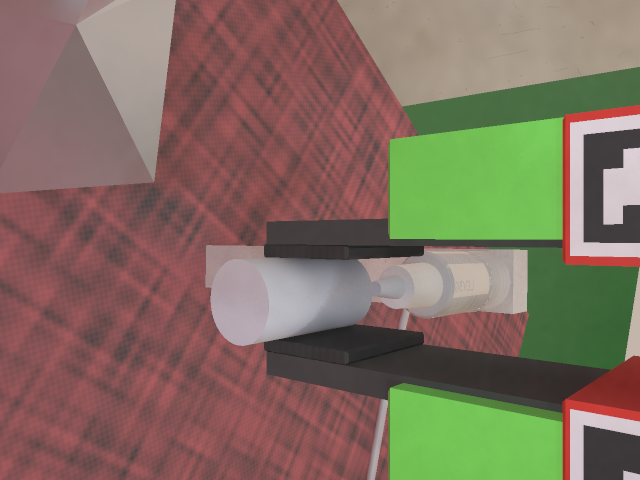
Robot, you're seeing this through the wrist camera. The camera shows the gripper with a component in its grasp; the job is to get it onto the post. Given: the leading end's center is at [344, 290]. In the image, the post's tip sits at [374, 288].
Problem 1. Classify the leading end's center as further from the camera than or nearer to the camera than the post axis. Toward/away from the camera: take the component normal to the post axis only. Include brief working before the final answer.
Leading end at [344, 290], post at [374, 288]
Gap along the axis ≈ 8.7 mm
Pushed straight on, it lands at [369, 288]
Its miss has a component of 5.6 px further from the camera
Scale that way ≈ 3.87 px/mm
Offset = 5.6 / 3.87 = 1.4 mm
Answer: further
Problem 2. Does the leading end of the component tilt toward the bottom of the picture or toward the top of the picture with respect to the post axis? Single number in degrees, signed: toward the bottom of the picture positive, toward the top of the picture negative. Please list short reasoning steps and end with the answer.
Leading end at [344, 290]
20 mm back along its center line: [274, 298]
If it were straight, that would be at [274, 295]
The difference has a component of 2.5 px toward the bottom of the picture
At about 5.72 px/mm, that's 2.5 / 5.72 = 0.4 mm
Its back end leans asin(0.4 / 20) = 1° that way, so its leading end points toward the top of the picture
Answer: -1
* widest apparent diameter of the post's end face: 15 px
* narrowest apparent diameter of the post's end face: 12 px
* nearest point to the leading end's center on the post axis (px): [350, 290]
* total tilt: 1°
